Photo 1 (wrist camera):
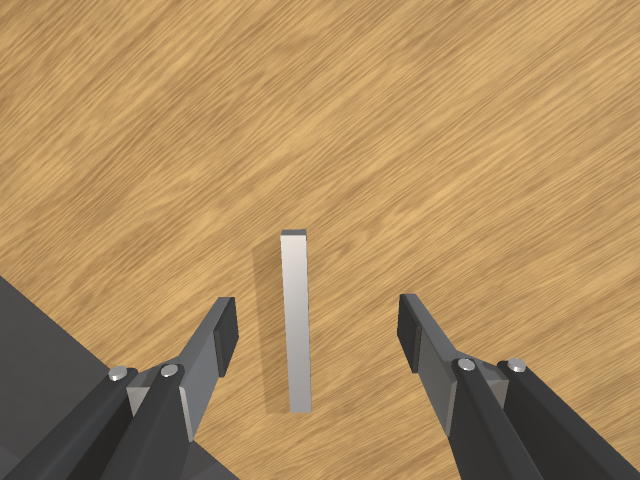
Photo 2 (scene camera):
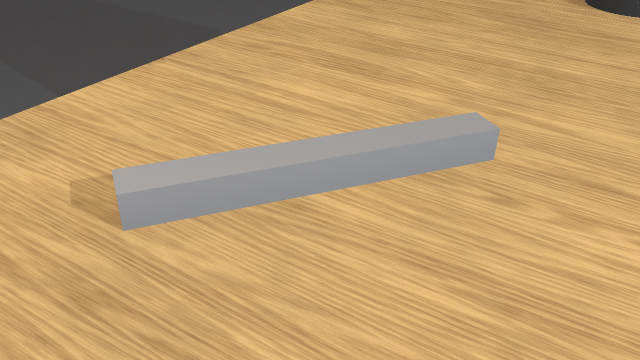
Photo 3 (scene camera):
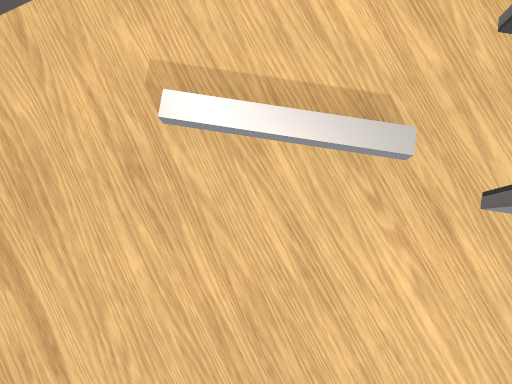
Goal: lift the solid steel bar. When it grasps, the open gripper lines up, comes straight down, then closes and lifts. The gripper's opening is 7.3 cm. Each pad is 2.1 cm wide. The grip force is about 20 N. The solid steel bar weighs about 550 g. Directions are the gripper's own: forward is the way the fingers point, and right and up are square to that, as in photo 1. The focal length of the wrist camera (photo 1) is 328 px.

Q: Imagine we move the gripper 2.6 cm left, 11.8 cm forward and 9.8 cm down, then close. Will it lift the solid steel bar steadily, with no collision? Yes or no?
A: No

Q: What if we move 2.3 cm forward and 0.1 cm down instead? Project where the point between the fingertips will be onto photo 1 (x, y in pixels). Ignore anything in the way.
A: [317, 294]

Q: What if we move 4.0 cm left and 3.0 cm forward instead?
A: [242, 287]

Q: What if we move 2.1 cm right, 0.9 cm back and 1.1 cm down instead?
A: [366, 347]

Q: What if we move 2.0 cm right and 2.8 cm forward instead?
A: [354, 287]

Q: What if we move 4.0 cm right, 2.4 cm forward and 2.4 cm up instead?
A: [397, 247]

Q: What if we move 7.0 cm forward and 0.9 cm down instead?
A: [317, 271]

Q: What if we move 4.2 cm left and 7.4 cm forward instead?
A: [253, 257]

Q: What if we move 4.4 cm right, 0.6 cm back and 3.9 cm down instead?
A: [411, 394]
